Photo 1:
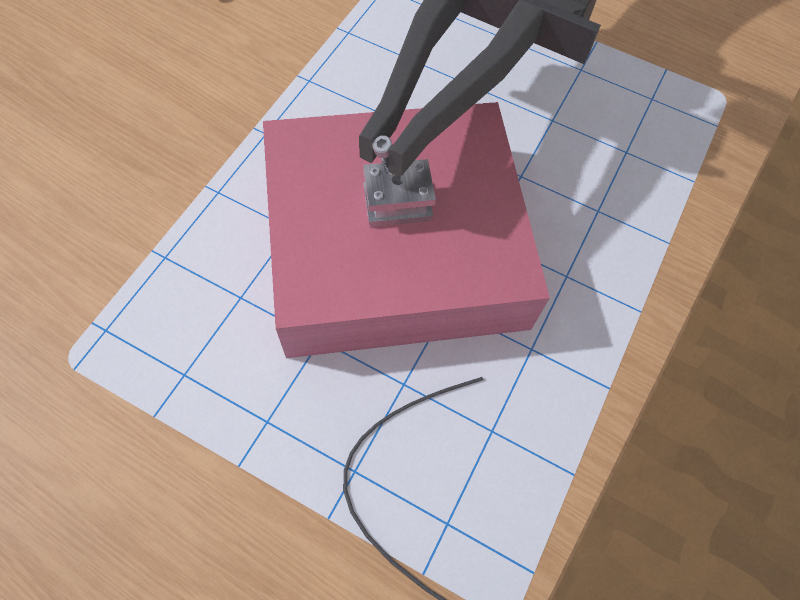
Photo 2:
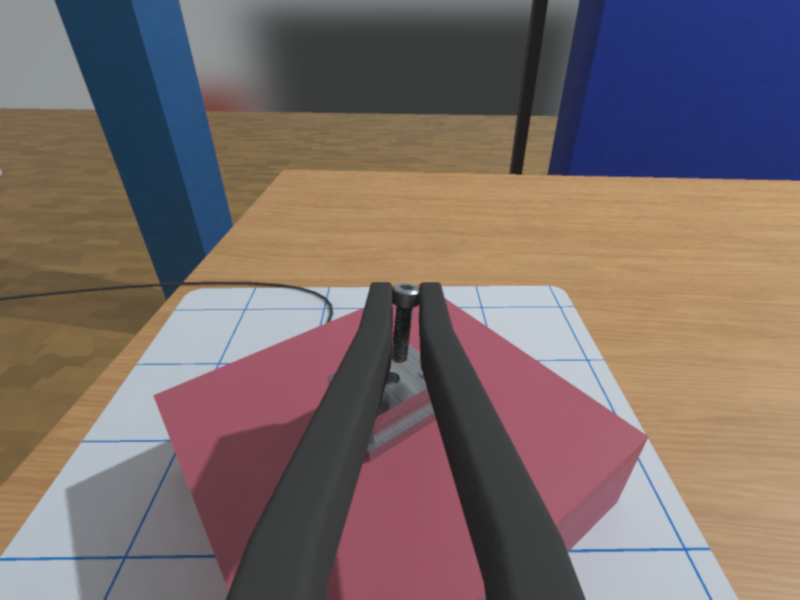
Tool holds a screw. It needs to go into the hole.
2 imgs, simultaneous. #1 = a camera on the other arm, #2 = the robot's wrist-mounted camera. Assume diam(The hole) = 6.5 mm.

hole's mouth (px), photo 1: (397, 179)
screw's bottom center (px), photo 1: (391, 171)
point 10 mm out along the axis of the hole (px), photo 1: (398, 167)
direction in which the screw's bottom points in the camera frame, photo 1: [0.16, 0.29, 0.94]
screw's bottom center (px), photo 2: (398, 359)
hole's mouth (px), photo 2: (391, 378)
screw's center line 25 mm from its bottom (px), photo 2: (406, 292)
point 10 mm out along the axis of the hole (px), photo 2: (390, 357)
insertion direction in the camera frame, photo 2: [0.00, 0.82, 0.57]
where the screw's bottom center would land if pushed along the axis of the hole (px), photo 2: (399, 374)
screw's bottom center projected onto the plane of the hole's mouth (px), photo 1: (391, 179)
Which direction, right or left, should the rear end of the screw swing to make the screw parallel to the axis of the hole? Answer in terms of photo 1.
right
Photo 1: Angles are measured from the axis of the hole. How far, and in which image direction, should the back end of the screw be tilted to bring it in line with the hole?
11.1° to the right
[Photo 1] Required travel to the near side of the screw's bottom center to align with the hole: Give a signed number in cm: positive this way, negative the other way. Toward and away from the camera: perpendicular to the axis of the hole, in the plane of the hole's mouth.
-0.03
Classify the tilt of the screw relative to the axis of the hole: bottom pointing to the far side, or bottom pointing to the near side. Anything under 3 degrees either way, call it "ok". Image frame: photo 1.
far side
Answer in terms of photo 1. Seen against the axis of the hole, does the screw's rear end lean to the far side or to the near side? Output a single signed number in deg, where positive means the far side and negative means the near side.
-9.0
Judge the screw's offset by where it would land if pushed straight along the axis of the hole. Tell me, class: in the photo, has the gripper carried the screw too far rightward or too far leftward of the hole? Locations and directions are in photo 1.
It has carried it too far leftward.
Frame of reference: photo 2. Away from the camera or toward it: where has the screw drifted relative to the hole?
Away from it
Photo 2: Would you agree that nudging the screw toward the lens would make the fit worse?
No
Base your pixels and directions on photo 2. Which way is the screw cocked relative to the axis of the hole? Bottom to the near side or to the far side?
near side
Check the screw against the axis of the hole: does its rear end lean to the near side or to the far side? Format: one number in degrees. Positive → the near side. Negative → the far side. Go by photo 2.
-12.8
